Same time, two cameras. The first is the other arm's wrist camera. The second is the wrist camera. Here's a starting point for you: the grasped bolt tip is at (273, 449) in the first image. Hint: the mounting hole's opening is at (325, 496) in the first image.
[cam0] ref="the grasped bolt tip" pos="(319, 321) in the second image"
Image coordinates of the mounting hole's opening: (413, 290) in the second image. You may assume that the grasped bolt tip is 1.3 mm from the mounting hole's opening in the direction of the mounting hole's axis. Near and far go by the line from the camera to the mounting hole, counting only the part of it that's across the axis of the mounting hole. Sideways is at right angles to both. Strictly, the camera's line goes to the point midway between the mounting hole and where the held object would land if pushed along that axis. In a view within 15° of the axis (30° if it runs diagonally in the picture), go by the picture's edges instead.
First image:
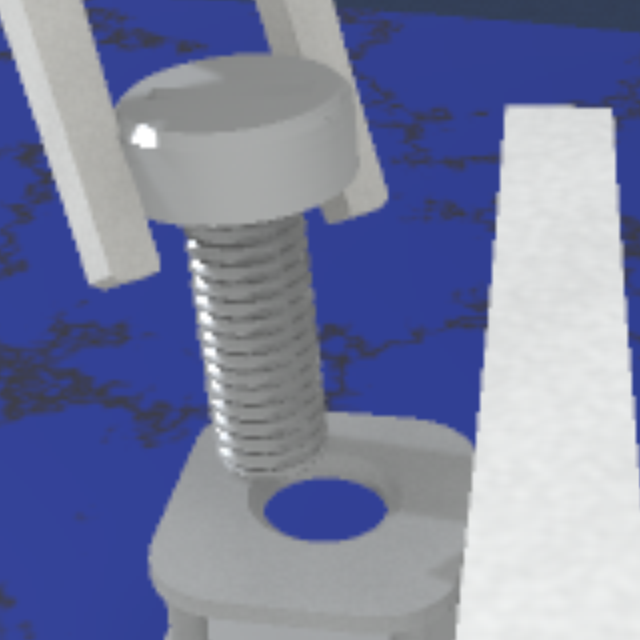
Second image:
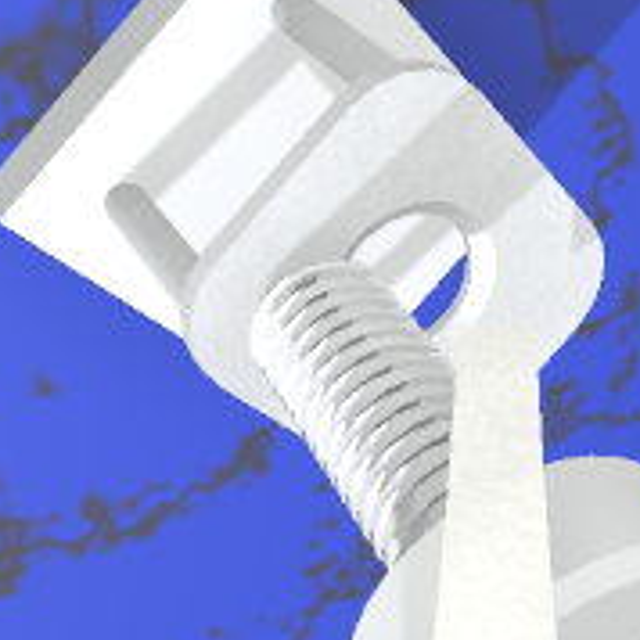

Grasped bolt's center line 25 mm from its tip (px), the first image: (252, 289)
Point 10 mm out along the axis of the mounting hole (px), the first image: (324, 433)
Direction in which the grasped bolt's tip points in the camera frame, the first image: [0.01, 0.86, 0.51]
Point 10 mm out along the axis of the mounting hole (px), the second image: (461, 336)
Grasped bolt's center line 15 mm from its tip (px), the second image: (381, 408)
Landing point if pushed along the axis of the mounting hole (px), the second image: (314, 315)
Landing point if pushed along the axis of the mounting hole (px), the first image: (273, 457)
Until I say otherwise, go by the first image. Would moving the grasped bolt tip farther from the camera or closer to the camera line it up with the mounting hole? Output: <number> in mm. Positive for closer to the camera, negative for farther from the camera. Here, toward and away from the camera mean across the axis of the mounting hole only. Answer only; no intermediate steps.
+9.6
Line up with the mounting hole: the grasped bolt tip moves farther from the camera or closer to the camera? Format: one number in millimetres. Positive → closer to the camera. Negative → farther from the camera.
+9.6
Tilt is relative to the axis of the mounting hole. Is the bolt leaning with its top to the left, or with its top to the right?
Top to the left
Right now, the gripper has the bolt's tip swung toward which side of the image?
Right
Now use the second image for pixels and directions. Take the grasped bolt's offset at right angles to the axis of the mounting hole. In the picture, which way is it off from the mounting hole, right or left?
left
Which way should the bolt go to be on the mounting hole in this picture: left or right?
right
